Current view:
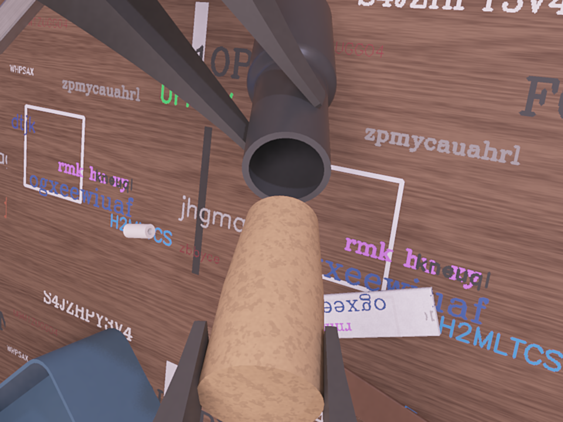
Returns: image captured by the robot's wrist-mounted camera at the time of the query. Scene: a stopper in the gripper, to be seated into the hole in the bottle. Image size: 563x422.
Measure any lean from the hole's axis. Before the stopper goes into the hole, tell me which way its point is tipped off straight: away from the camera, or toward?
Toward
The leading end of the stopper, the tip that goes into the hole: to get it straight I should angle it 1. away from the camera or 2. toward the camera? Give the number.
1
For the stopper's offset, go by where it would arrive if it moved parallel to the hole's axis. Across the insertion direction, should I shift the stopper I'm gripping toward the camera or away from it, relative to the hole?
I should shift it away from the camera.
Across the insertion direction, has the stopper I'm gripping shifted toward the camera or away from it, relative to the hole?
It has shifted toward the camera.
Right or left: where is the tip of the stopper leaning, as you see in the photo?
right
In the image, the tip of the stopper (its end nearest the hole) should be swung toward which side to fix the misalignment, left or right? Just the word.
left
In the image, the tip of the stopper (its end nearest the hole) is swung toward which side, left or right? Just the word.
right
